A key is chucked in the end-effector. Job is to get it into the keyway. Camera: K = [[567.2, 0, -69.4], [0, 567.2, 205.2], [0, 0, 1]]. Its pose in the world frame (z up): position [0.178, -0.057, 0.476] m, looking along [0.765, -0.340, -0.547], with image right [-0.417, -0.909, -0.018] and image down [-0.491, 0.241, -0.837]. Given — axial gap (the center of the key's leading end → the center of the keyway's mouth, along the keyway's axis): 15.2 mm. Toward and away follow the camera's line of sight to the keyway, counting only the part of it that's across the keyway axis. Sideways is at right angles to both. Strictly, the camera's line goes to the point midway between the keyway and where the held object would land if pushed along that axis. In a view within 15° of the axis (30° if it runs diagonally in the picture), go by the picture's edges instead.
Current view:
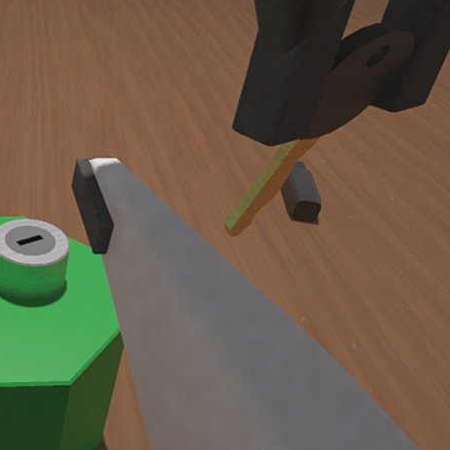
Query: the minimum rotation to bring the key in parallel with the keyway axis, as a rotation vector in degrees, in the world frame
[-2, 15, 0]

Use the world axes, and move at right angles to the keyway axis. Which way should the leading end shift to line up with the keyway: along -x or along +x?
+x

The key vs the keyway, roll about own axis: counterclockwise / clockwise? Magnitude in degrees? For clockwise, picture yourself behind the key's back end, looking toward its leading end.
0.0 degrees

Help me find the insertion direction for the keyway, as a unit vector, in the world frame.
[0.00, 0.00, -1.00]

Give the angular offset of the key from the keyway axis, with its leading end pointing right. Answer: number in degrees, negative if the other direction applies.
-12.2

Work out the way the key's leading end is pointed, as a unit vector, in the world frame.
[0.26, 0.04, -0.97]

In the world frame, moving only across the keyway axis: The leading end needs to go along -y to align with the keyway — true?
no

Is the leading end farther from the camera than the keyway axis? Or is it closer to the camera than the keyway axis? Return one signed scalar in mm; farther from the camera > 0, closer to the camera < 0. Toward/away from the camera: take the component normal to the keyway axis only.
-3.0

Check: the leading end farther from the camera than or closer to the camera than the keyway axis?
closer

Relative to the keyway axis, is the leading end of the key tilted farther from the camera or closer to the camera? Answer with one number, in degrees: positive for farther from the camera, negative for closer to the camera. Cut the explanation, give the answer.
+8.7

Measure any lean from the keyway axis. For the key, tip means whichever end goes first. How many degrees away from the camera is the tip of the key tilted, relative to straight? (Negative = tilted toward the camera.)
8.7°
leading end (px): (232, 232)
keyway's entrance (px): (30, 240)
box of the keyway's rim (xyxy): [15, 234, 44, 246]
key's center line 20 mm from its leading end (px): (286, 161)
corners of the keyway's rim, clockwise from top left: (15, 241), (39, 234), (44, 239), (20, 246)
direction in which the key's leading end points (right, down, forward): [-0.12, 0.69, 0.71]
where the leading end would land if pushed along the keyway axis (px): (213, 287)
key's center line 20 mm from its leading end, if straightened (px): (260, 147)
